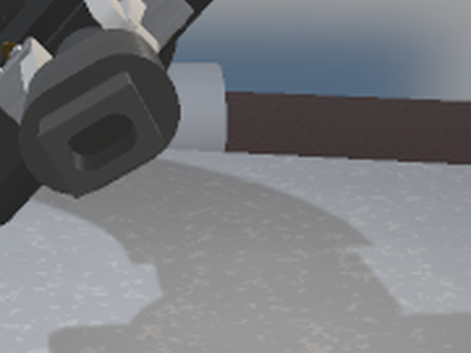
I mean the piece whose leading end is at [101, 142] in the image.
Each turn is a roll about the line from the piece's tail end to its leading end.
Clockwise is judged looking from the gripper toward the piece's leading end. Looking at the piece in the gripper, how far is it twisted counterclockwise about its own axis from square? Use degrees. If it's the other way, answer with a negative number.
17
